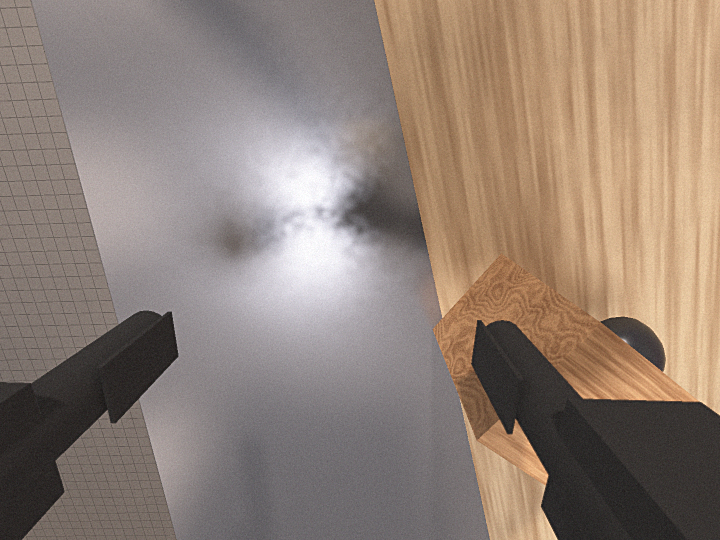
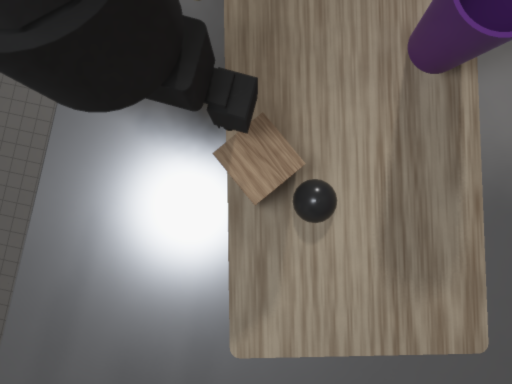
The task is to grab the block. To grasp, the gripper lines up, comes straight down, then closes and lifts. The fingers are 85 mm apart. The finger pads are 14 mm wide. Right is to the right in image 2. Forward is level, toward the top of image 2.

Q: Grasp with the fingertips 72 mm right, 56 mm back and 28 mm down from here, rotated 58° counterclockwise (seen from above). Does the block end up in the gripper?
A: Yes
